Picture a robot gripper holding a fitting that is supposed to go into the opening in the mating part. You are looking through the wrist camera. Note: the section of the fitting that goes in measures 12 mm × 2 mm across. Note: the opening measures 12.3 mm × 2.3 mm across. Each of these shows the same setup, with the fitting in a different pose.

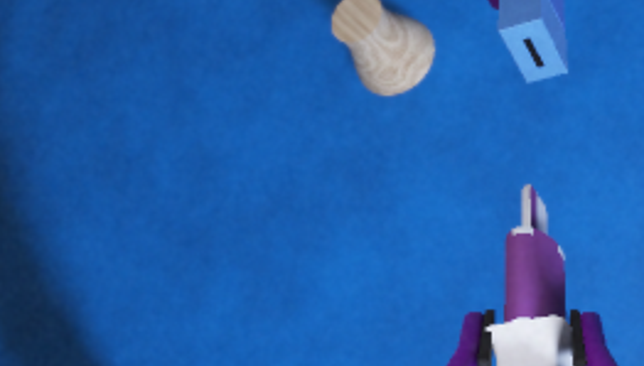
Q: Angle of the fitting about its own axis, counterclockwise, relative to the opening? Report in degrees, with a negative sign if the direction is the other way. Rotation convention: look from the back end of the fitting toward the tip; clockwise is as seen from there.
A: 0
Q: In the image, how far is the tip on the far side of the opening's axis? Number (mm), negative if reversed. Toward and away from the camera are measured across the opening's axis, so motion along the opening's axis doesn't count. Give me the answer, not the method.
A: -0.1
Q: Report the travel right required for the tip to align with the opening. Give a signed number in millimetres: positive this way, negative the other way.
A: 0.1
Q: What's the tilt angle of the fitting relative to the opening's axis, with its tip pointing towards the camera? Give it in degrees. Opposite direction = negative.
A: 0
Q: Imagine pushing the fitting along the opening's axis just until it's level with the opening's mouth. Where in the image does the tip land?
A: (533, 52)

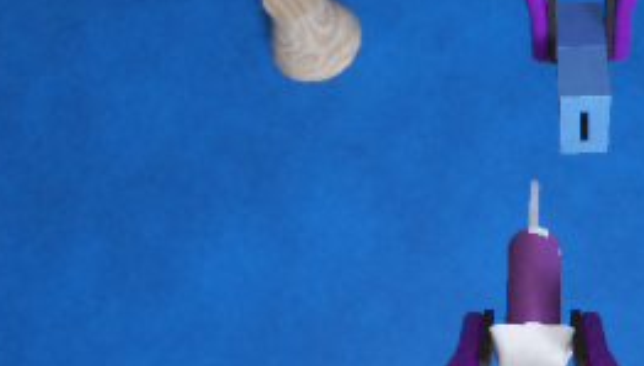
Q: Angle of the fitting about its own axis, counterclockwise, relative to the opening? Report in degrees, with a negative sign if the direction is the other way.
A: -2
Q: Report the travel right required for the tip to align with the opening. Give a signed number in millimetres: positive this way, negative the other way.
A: 13.0
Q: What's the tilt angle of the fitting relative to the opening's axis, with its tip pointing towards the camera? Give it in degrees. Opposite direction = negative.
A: 3
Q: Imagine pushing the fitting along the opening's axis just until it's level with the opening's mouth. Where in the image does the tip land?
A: (534, 127)

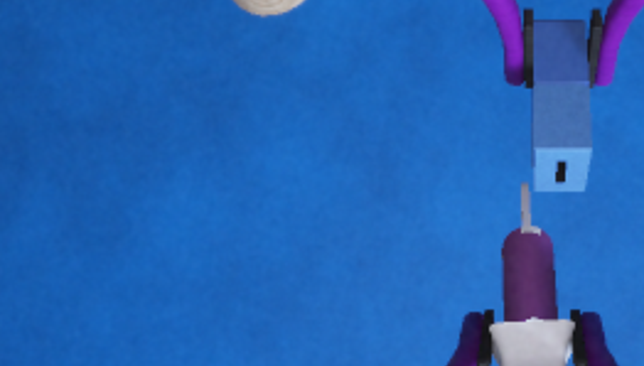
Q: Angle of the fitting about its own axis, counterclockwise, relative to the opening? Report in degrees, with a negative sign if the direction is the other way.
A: 1
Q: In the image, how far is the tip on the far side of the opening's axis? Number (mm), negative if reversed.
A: 9.4
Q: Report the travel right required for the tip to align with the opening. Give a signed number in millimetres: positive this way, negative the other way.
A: 8.8
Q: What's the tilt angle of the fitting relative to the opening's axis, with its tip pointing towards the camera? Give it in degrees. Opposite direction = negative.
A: -11
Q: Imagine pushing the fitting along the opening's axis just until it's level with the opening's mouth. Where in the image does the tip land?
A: (524, 188)

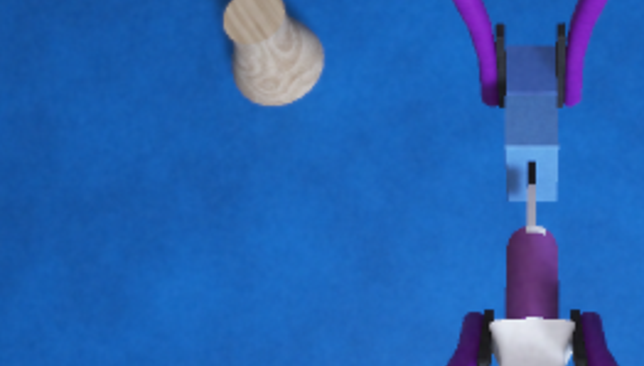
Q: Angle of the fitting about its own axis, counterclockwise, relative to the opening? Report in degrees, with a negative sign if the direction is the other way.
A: 0
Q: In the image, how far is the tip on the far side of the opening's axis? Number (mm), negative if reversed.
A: 0.0
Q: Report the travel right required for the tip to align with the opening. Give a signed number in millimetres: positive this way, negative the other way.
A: 0.0
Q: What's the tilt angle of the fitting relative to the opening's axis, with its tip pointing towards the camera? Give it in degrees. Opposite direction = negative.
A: 0
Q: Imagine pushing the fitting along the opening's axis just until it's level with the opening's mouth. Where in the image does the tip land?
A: (531, 176)
